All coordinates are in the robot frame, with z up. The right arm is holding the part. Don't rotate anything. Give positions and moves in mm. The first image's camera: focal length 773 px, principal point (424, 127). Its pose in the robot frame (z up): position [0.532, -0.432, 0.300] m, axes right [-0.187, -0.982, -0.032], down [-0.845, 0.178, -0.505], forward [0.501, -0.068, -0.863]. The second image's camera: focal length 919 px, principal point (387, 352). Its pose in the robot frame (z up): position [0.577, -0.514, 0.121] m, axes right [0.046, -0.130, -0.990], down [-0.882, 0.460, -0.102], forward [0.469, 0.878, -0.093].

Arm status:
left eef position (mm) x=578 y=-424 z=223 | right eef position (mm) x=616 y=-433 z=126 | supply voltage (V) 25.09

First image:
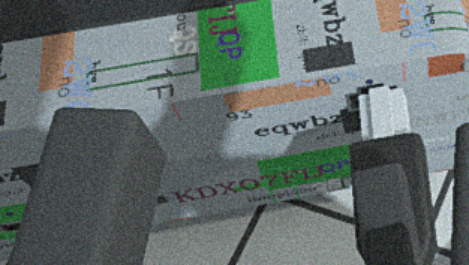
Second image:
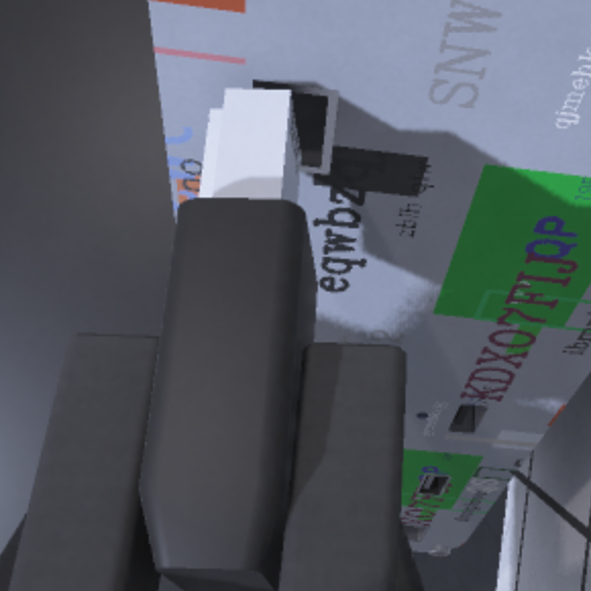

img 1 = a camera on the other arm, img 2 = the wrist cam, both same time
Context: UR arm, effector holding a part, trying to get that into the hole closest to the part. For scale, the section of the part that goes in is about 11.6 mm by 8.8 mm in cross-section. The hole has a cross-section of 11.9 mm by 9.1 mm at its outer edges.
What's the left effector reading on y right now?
-424 mm
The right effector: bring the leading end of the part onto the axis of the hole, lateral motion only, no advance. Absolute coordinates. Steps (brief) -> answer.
Now at x=616 y=-433 z=126
Move by x=0 y=3 z=-3
x: 616 + 0 = 616
y: -433 + 3 = -430
z: 126 - 3 = 123
Answer: x=616 y=-430 z=123
